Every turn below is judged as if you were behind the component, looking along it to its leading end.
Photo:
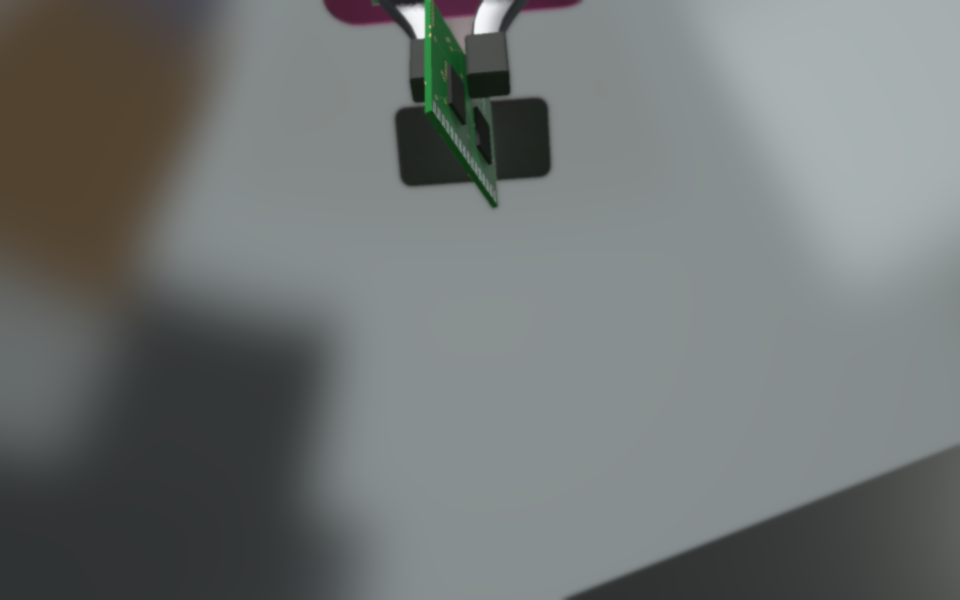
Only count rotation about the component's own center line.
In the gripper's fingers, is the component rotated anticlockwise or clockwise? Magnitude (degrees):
22° clockwise

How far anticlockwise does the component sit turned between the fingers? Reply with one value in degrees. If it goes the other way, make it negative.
-22
